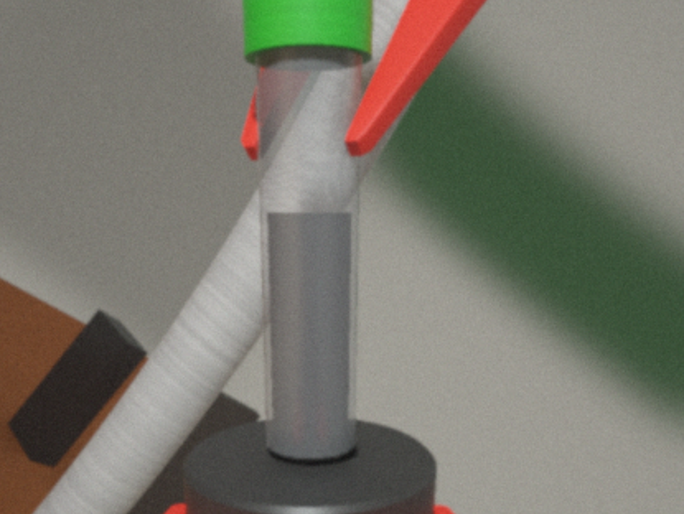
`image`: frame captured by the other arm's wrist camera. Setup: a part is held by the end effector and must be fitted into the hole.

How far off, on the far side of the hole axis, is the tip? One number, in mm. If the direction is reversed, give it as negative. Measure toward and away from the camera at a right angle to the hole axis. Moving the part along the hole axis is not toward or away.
-2.9
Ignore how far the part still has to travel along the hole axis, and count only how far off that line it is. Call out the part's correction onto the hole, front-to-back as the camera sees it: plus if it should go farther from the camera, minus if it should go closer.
+2.9 mm
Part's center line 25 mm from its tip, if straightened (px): [310, 348]
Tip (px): [310, 445]
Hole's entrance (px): [313, 447]
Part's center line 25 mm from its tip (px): [310, 348]
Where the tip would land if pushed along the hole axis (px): [310, 451]
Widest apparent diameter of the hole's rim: 88 px
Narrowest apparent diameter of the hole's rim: 32 px
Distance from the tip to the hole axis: 3.0 mm
